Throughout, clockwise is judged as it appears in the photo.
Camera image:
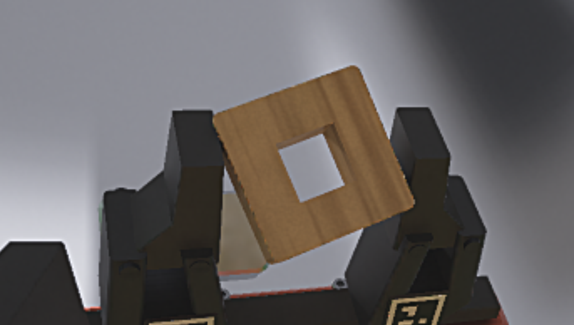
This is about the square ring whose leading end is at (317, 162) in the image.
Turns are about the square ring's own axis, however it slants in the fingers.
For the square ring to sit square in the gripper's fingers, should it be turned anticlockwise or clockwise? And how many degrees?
Clockwise, 18°
